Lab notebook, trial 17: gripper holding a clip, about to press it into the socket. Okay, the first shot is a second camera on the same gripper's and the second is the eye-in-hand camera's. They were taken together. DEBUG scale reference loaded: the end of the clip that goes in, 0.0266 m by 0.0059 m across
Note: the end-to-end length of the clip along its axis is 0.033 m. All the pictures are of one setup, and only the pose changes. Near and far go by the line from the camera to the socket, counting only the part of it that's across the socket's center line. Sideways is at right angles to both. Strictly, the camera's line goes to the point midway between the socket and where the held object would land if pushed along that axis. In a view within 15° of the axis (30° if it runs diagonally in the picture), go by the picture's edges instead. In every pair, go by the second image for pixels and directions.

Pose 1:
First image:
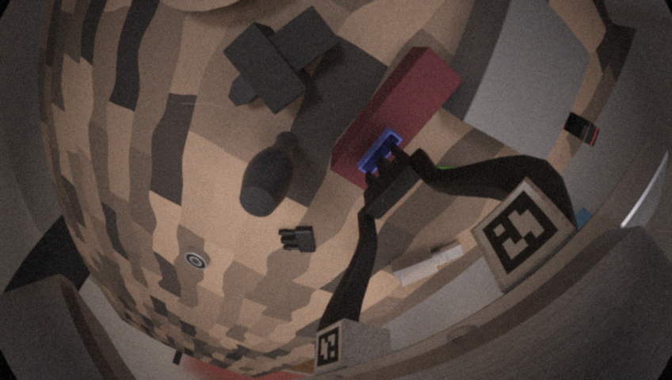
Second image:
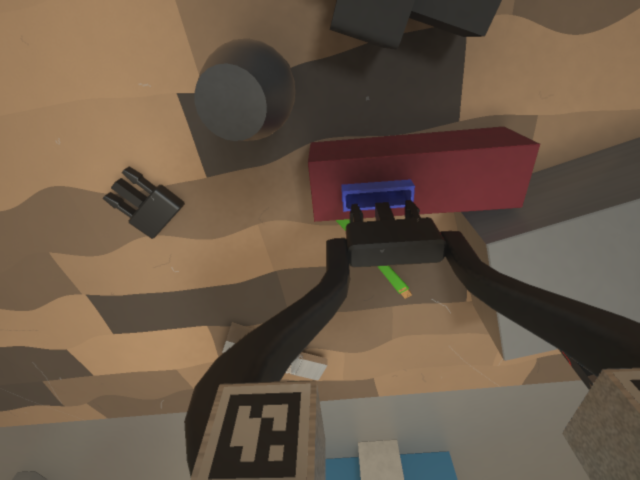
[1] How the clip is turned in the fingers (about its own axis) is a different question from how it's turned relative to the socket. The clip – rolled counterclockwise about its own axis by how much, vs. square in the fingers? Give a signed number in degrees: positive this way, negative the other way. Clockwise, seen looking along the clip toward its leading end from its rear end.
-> 0

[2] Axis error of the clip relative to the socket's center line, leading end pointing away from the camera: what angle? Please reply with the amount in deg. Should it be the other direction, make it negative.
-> 0

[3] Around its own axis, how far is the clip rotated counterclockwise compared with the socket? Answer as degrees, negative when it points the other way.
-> 0

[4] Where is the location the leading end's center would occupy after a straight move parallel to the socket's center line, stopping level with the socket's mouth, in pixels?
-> (378, 199)

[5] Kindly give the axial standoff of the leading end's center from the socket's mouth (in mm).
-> 8.4 mm

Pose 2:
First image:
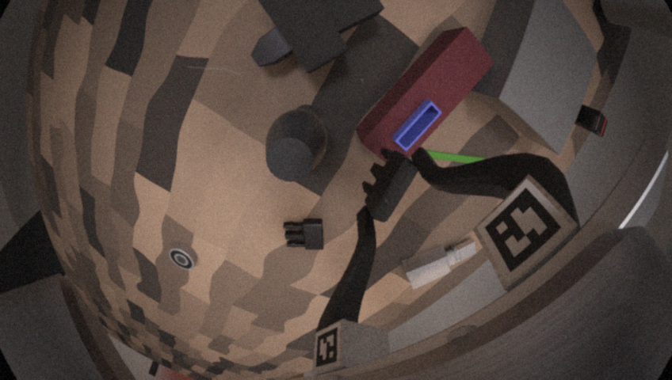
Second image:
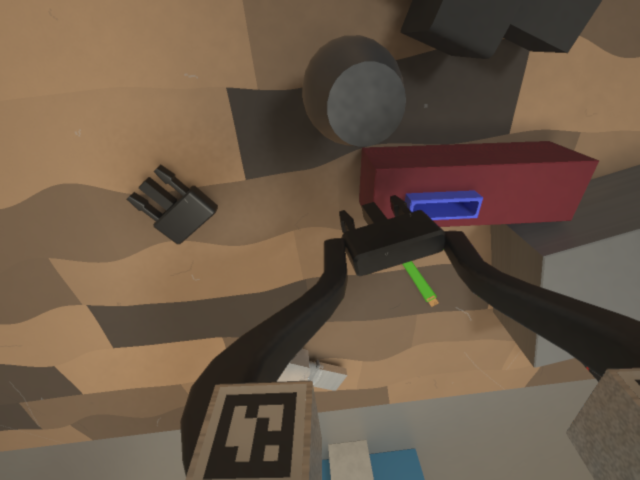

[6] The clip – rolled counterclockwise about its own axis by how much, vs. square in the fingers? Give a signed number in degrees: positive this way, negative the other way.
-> +8

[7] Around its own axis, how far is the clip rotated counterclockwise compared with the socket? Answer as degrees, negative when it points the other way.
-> +12

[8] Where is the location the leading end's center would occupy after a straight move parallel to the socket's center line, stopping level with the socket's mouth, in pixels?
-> (367, 207)

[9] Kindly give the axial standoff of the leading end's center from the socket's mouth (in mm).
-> 1.6 mm

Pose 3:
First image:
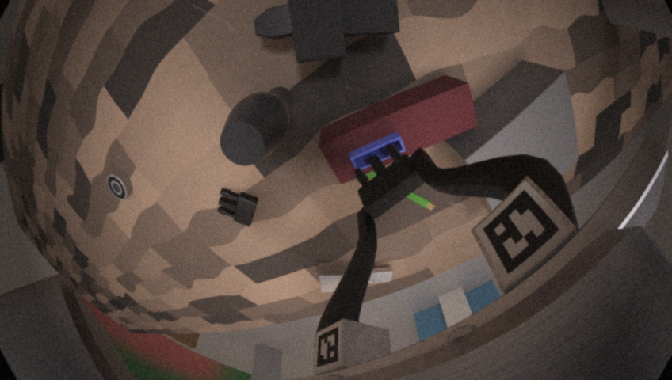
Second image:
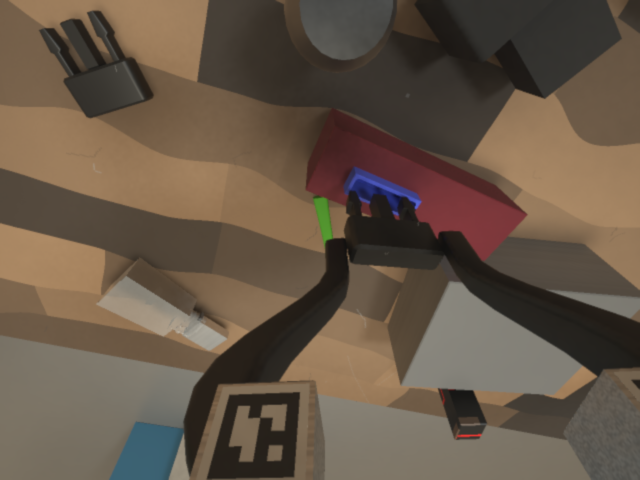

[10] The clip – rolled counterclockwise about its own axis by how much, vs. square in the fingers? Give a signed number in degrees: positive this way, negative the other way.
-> -15

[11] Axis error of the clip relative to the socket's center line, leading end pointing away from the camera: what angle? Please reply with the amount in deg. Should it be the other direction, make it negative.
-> -9

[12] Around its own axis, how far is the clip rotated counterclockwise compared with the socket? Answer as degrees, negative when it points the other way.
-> +14

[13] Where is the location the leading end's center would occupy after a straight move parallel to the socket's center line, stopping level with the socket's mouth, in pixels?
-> (376, 196)

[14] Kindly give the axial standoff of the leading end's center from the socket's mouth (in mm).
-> 2.4 mm

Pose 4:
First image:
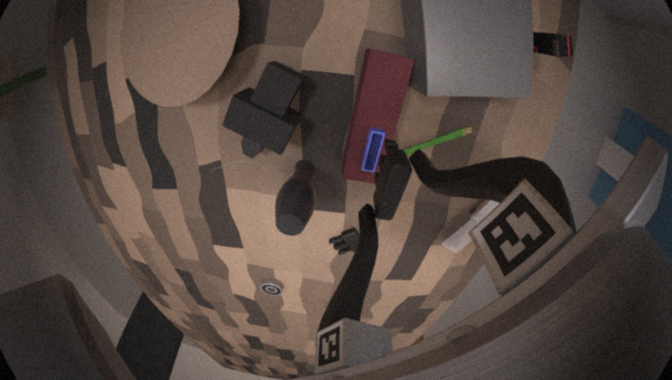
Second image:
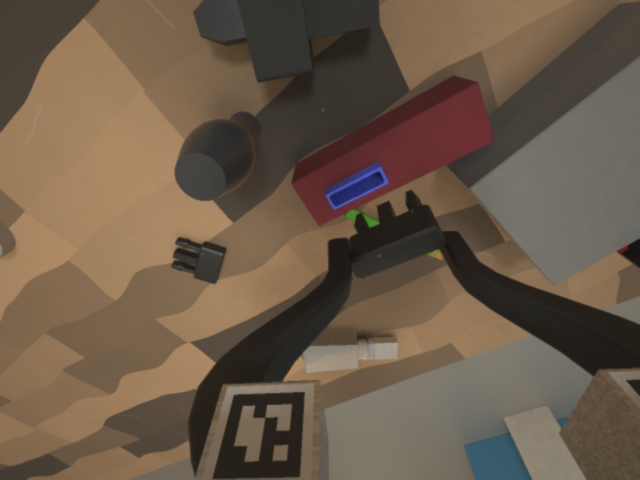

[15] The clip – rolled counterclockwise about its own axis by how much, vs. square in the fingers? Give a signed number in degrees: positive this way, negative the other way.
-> +25

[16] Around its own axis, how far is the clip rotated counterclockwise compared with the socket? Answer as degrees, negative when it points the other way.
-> +1

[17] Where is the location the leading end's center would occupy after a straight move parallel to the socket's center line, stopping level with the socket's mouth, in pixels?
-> (375, 180)

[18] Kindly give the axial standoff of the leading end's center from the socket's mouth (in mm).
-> 29.7 mm

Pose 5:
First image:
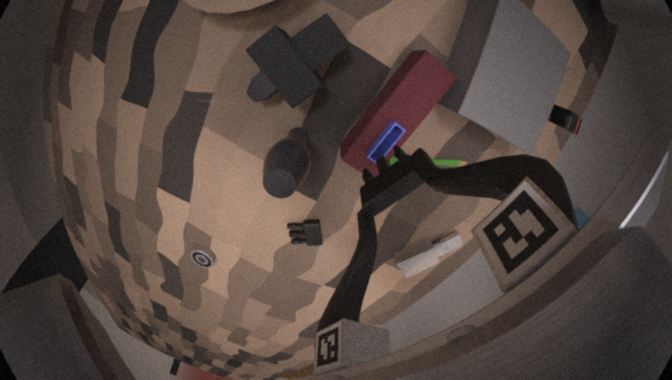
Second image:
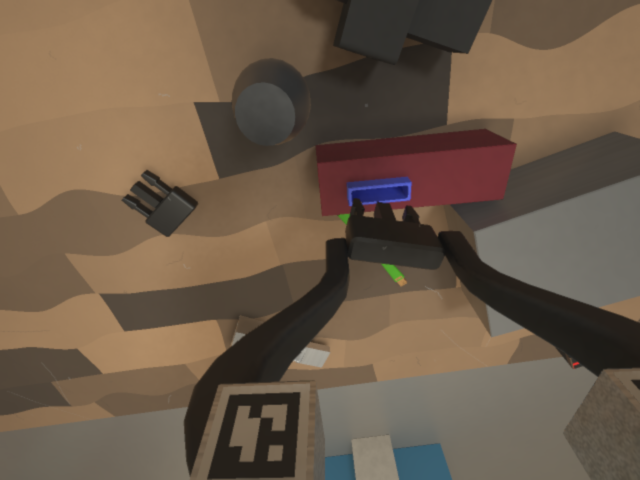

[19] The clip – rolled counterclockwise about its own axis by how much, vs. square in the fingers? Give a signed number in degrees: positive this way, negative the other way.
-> -13

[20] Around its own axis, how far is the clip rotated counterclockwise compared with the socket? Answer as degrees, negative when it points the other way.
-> -13

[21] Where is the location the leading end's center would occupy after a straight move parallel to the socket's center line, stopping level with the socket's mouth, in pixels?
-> (370, 183)

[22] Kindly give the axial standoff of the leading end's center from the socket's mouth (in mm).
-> 26.1 mm
